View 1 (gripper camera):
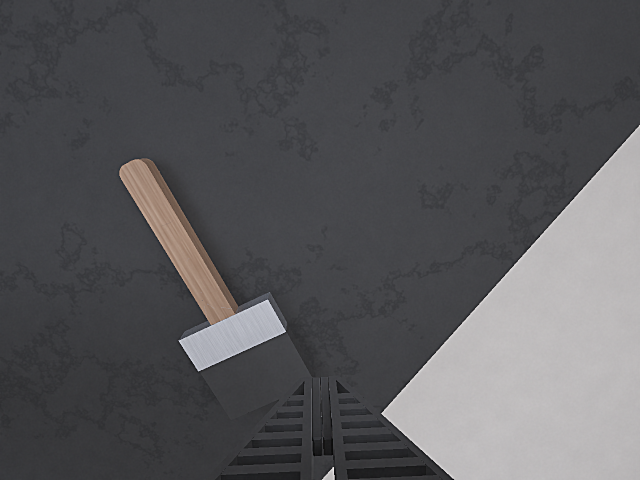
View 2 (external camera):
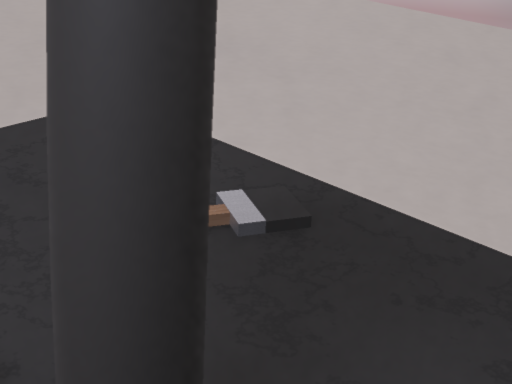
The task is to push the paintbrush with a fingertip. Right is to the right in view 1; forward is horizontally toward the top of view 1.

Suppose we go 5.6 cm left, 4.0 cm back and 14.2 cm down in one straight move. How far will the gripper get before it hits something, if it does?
About 14.3 cm
